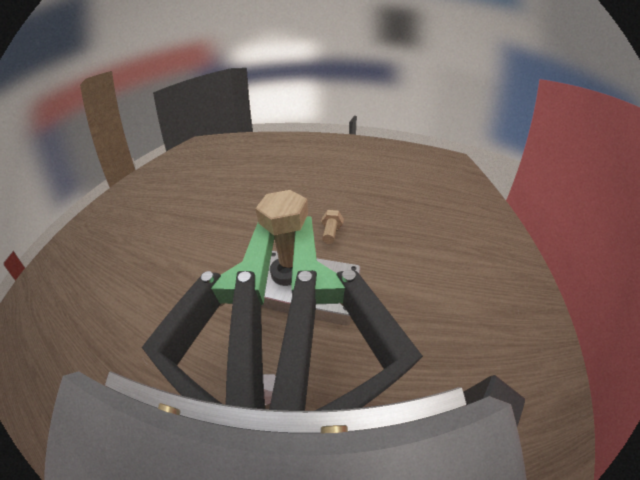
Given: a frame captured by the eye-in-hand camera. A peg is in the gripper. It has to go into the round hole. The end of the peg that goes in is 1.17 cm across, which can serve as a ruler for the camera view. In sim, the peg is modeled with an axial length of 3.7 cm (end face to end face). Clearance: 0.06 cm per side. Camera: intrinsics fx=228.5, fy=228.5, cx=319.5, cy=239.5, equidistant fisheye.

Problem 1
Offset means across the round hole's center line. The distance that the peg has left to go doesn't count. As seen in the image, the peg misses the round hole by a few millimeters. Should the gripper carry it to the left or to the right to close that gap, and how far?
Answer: To the left, 3.5 mm
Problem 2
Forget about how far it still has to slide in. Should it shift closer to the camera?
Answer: No
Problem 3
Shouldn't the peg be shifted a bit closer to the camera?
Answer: No
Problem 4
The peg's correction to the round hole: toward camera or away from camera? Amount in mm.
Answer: Away from camera, 33.8 mm.
